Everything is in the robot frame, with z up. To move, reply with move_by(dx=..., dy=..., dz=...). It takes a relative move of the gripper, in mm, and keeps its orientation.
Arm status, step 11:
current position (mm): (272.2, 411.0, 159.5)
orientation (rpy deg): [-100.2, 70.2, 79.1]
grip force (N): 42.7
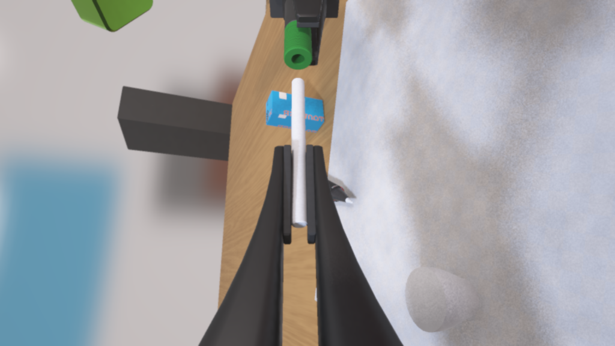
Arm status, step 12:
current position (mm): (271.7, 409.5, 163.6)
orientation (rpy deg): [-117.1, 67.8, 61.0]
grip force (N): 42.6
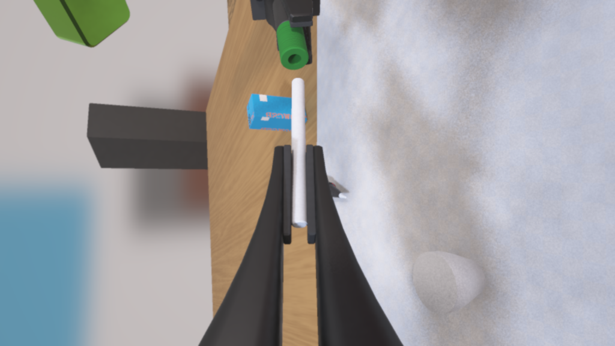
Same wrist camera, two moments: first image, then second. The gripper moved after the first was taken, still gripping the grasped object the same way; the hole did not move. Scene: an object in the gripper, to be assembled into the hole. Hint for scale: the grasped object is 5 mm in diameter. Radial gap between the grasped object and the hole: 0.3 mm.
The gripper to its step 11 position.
move_by(dx=0.5, dy=1.5, dz=-4.1)

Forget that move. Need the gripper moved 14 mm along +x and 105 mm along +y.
move_by(dx=14.0, dy=105.0, dz=0.0)
